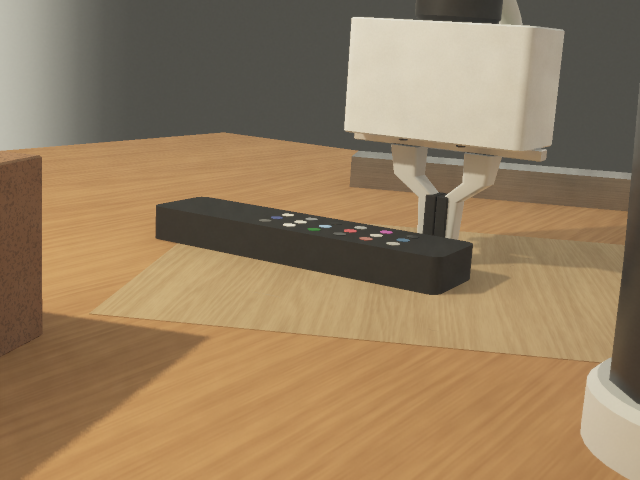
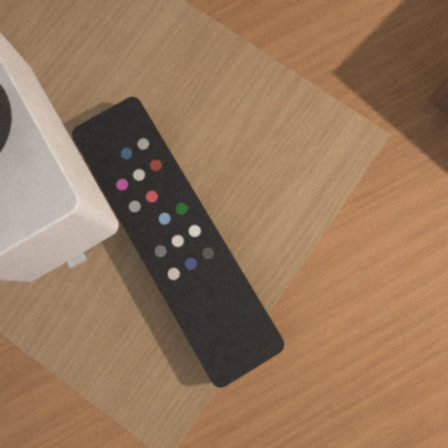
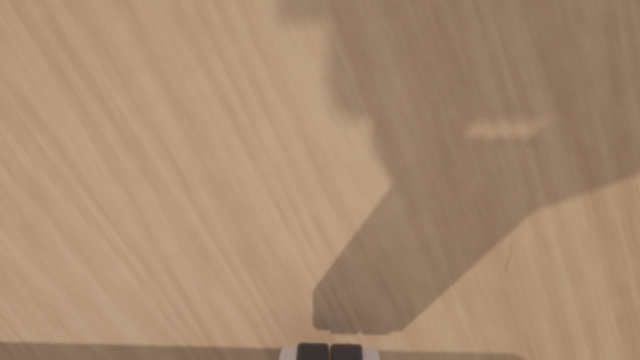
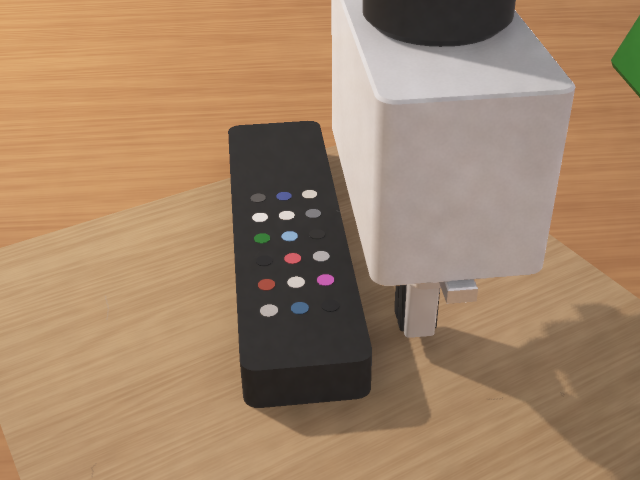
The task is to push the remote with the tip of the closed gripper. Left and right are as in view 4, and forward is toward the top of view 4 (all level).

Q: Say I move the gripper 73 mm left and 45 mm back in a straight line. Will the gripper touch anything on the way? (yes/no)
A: yes
